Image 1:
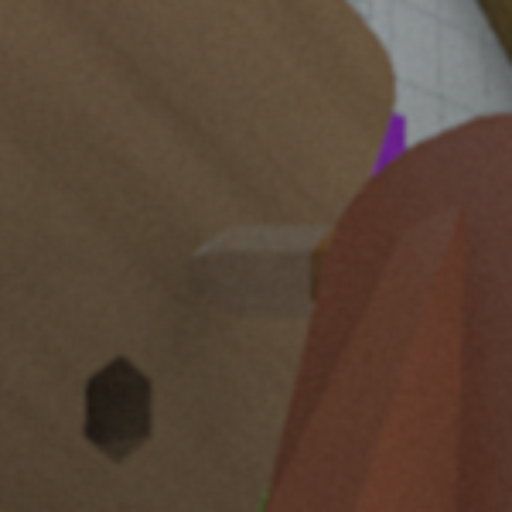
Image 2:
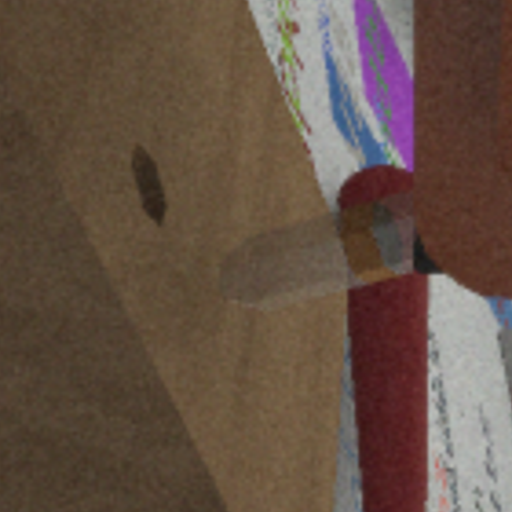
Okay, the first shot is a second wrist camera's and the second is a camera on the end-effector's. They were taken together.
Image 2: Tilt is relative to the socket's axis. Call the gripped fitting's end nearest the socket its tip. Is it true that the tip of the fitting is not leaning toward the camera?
Yes

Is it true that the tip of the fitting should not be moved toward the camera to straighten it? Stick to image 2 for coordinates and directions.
No

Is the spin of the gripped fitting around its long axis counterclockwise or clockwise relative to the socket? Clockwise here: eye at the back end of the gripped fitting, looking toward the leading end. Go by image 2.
Counterclockwise

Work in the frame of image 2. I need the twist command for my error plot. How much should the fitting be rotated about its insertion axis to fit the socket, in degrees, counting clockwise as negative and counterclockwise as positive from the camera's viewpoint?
-9°

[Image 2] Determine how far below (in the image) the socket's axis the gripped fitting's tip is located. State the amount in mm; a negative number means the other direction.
7.2

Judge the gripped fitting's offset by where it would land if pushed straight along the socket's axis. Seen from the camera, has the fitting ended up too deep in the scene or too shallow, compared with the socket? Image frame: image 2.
Too deep

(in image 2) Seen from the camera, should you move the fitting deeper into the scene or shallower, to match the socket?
Shallower

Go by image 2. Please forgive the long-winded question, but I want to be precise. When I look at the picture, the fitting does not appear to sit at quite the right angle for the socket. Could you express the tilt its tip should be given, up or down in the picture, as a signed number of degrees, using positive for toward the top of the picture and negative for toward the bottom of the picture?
+2°
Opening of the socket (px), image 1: [119, 408]
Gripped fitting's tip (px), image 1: [203, 270]
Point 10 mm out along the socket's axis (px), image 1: [259, 384]
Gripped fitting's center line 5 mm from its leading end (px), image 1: [270, 271]
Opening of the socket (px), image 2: [149, 185]
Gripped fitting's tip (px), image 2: [227, 283]
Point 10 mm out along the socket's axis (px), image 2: [299, 146]
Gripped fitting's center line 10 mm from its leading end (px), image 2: [363, 244]
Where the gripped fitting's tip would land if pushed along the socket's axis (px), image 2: [198, 290]
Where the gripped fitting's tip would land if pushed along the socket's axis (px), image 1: [177, 276]

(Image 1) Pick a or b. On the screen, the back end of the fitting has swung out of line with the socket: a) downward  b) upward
a
